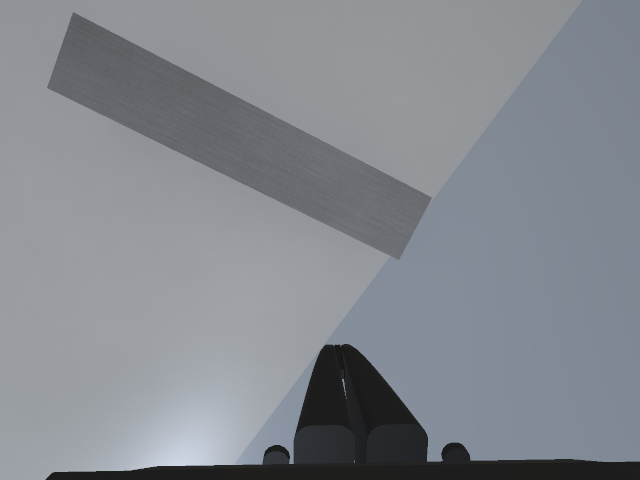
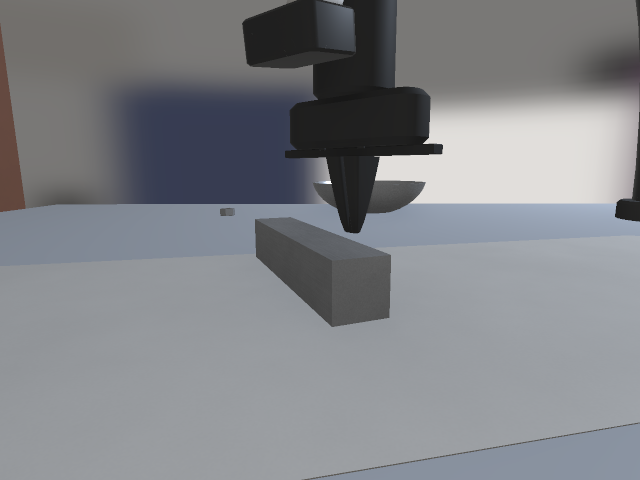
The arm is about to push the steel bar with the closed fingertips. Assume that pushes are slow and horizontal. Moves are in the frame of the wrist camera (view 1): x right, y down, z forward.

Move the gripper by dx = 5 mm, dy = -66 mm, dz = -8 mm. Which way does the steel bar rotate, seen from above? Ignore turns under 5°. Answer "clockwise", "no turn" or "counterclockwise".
counterclockwise
